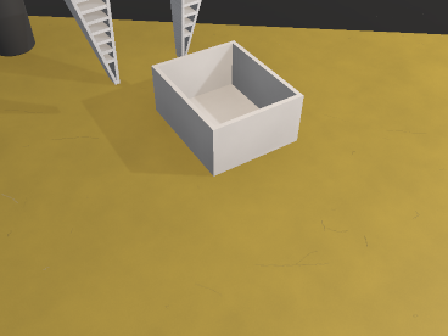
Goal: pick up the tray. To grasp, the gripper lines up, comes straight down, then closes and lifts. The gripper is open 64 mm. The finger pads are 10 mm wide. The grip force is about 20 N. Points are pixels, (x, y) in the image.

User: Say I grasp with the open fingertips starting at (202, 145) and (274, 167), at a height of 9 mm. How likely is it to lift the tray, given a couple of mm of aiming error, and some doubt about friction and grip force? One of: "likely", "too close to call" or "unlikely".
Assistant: unlikely
